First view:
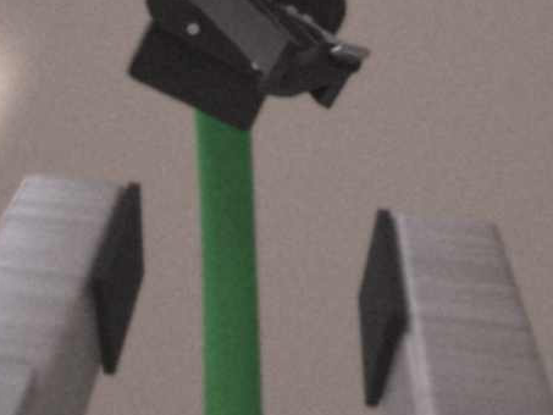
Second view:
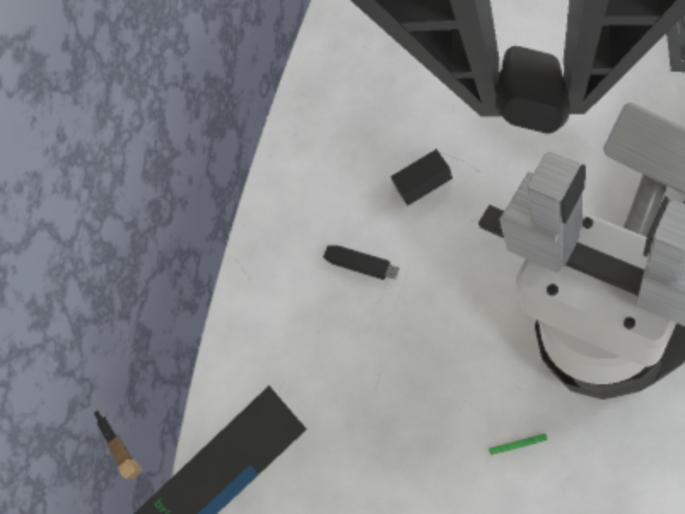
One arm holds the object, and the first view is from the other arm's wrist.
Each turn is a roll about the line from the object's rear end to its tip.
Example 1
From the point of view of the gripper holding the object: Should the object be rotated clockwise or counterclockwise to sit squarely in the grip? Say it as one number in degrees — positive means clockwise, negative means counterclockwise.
-16
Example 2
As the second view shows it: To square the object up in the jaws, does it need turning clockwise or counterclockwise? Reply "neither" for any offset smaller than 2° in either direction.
counterclockwise
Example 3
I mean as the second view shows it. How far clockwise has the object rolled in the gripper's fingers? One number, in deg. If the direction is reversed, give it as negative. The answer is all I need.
16
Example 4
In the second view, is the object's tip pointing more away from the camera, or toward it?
away
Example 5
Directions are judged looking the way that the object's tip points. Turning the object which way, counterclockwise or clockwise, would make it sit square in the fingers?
counterclockwise
